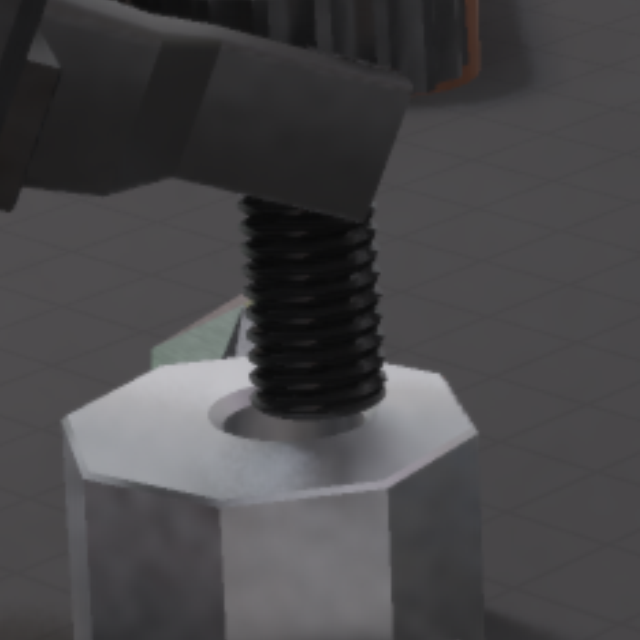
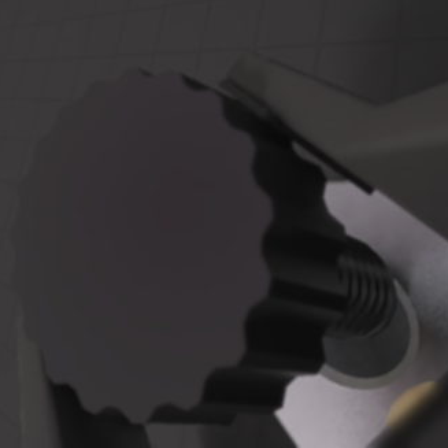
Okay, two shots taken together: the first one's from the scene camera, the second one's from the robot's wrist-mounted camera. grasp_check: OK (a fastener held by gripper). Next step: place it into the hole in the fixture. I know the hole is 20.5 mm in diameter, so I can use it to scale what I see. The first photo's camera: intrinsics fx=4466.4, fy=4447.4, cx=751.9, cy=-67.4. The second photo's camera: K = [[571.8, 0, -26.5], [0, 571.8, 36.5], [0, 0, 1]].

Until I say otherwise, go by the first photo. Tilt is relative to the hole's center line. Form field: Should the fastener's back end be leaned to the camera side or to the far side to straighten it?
The back end should be leaned 3° to the camera side.

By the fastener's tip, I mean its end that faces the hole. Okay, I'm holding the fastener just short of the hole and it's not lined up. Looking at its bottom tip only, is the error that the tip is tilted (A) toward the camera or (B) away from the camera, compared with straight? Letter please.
A

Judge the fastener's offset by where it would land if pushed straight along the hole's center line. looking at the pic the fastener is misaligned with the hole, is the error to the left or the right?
to the right

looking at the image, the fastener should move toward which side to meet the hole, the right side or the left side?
the left side

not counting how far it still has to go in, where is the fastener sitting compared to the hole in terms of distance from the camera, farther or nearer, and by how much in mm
nearer, 4.2 mm

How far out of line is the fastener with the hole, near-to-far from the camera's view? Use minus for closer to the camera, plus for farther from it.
-4.2 mm
